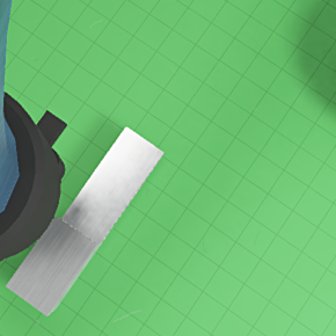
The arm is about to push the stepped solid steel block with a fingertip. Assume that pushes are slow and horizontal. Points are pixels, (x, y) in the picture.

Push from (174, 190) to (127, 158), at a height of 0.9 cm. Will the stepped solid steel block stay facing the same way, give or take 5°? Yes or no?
No
